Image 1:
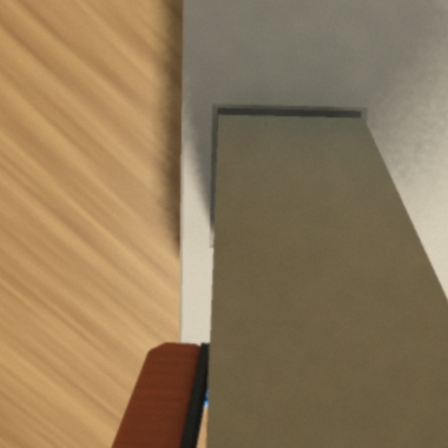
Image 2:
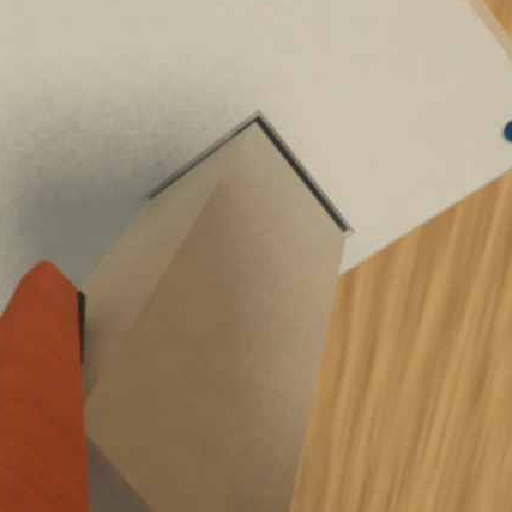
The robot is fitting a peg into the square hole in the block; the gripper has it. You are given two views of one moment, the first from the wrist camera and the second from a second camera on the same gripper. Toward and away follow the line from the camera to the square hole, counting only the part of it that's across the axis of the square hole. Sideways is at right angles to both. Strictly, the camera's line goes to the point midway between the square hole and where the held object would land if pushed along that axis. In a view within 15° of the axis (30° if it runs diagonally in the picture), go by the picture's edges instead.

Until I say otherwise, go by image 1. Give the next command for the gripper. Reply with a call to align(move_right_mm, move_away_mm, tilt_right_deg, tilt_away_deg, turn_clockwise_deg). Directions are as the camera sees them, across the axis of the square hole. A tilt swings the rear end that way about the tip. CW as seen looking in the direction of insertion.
align(0.0, -0.1, 0, 0, 0)
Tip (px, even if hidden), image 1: (288, 183)
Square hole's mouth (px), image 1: (287, 178)
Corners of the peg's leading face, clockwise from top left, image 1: (221, 116), (360, 119), (352, 246), (218, 246)
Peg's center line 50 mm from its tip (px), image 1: (310, 311)
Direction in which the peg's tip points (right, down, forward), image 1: [-0.14, -0.28, 0.95]
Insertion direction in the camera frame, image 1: [-0.15, -0.28, 0.95]
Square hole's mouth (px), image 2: (245, 215)
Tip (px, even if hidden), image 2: (243, 219)
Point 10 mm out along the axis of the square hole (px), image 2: (235, 233)
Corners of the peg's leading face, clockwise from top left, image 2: (148, 204), (255, 124), (342, 235), (232, 306)
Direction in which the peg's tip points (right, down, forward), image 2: [0.29, -0.41, 0.86]
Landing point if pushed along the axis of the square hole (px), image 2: (245, 214)
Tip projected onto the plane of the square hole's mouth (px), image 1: (288, 178)
